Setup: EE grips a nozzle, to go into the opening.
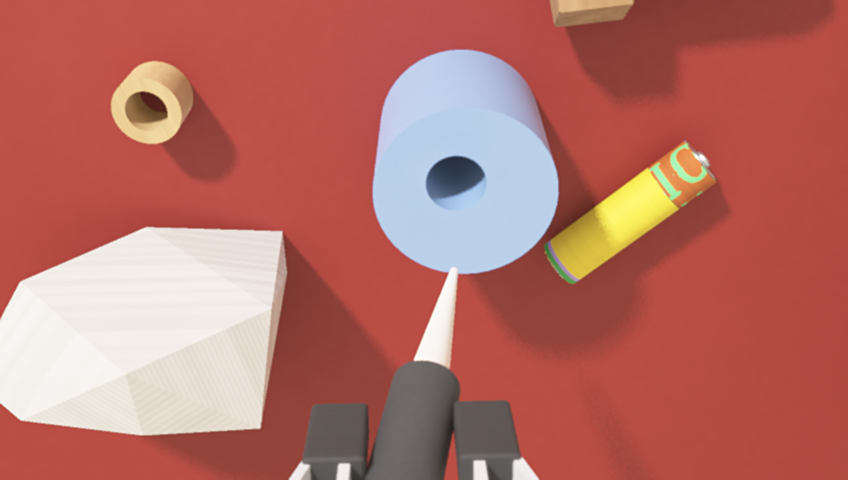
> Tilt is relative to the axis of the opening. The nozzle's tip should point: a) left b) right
a

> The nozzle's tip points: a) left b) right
b

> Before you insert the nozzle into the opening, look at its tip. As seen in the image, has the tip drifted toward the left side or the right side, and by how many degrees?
The right side, 9 degrees

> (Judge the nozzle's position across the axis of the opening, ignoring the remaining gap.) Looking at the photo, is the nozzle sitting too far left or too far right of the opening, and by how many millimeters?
Too far left, 1.5 mm

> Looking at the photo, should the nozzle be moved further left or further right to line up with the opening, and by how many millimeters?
Further right, 1.5 mm

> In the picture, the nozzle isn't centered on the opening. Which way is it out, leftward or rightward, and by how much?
Leftward, 1.5 mm

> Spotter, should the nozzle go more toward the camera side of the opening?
Yes

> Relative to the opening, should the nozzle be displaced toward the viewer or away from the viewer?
Toward the viewer
